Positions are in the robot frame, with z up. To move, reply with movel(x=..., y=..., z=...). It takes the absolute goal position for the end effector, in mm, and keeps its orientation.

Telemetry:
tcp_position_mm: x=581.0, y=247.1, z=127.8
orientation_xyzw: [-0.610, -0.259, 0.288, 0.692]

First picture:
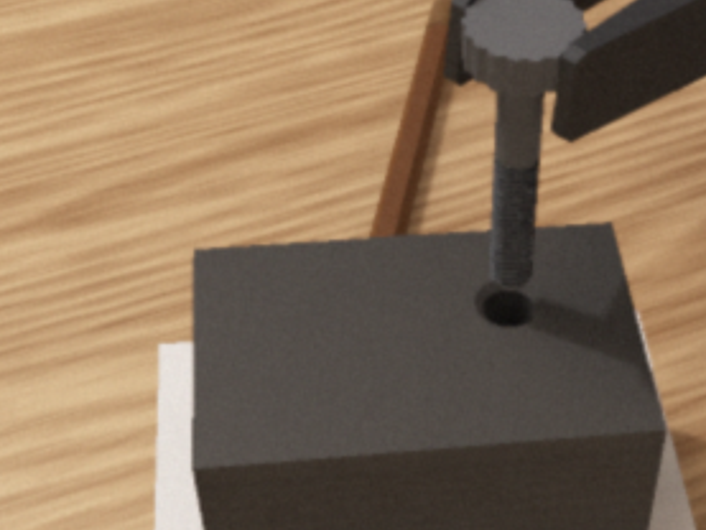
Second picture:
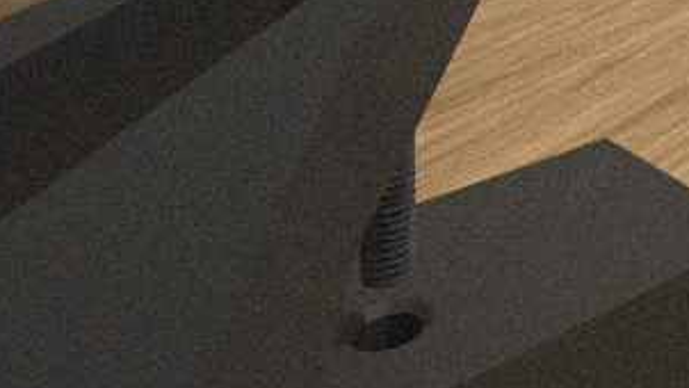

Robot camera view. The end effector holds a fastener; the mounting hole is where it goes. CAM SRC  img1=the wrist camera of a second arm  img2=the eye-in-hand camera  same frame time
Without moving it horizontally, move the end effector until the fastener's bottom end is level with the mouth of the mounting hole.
movel(x=581.0, y=247.1, z=120.3)
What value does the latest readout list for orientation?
[-0.610, -0.259, 0.288, 0.692]
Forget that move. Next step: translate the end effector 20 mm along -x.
movel(x=561.0, y=247.1, z=127.8)
